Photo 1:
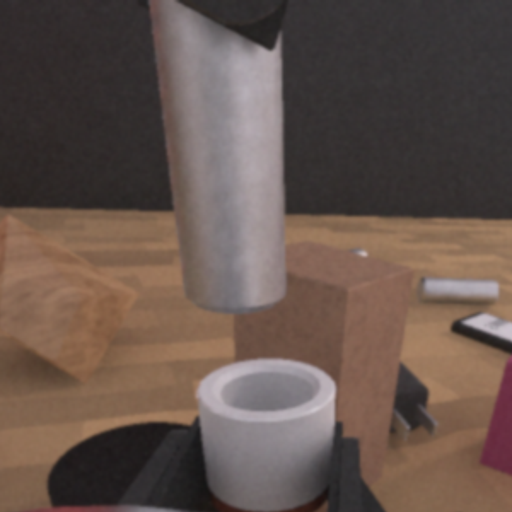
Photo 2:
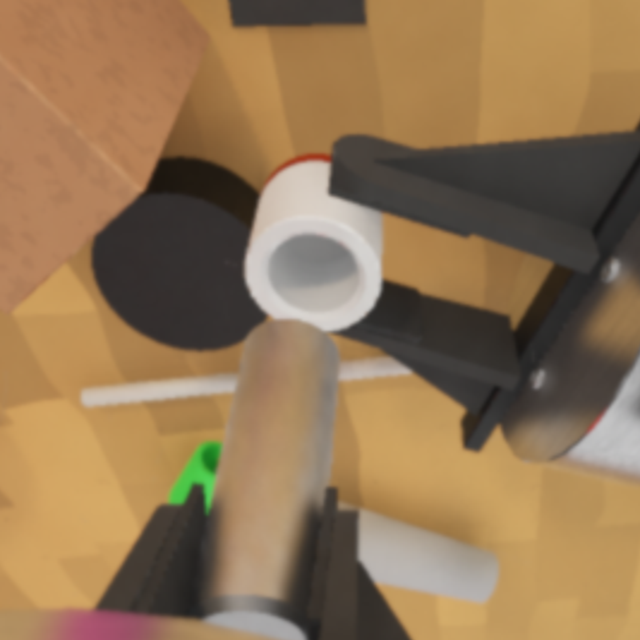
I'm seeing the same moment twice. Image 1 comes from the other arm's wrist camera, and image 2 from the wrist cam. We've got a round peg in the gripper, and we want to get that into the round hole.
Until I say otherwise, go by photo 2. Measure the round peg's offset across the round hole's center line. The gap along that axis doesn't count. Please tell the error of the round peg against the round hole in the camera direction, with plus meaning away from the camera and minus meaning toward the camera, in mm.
+5 mm
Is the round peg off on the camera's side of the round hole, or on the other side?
the other side
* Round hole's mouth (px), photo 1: x=267, y=385
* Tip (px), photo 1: x=236, y=300
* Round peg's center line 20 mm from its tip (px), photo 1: x=229, y=188
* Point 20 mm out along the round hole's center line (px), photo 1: x=263, y=290
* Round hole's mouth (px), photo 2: x=313, y=279
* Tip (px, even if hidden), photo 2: x=292, y=351
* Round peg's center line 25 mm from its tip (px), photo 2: x=279, y=445
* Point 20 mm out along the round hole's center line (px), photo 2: x=304, y=341
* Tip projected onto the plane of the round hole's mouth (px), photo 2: x=300, y=298
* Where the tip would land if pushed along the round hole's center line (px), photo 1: x=242, y=381
